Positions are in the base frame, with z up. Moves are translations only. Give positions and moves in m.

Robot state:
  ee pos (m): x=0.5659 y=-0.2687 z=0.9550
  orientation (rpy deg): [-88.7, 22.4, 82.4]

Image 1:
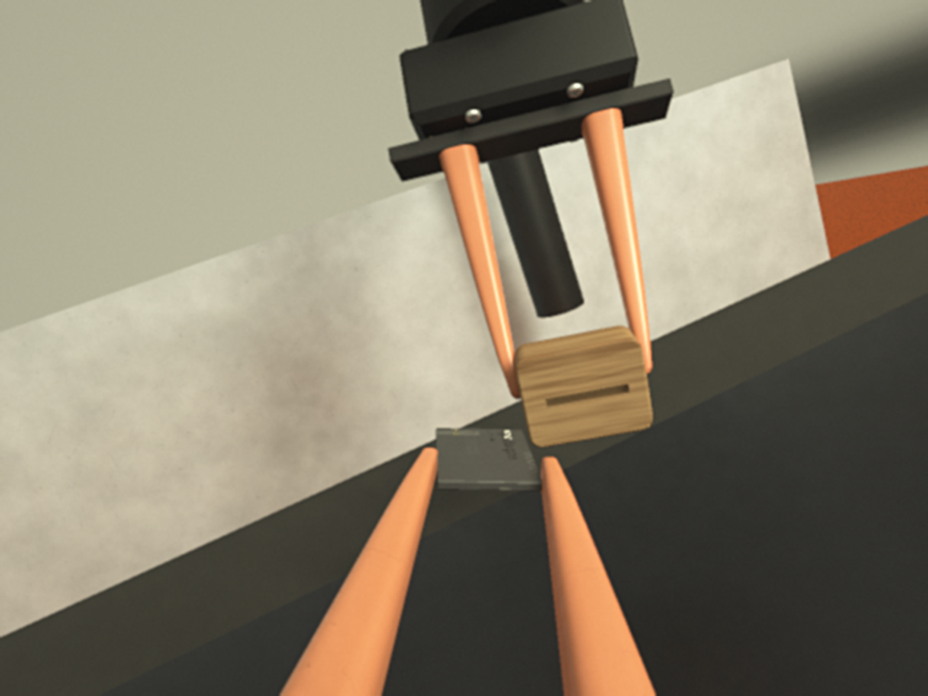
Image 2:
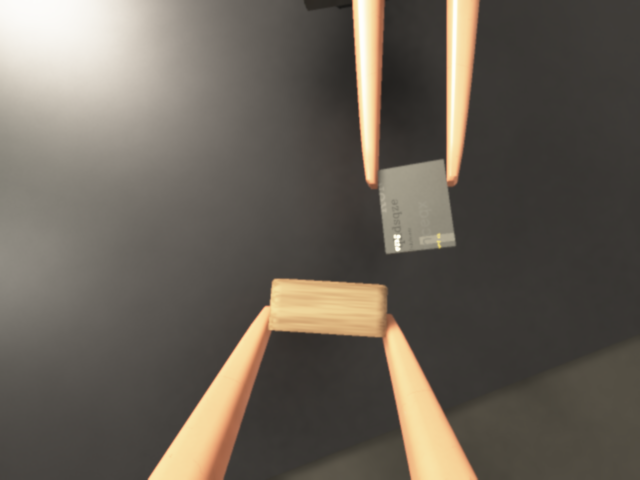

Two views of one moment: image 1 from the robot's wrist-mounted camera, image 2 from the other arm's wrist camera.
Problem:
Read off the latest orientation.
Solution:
[-88.7, 22.4, 82.4]
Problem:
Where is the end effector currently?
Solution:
x=0.5659 y=-0.2687 z=0.9550
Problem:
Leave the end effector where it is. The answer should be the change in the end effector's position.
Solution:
x=0.0000 y=0.0000 z=0.0000
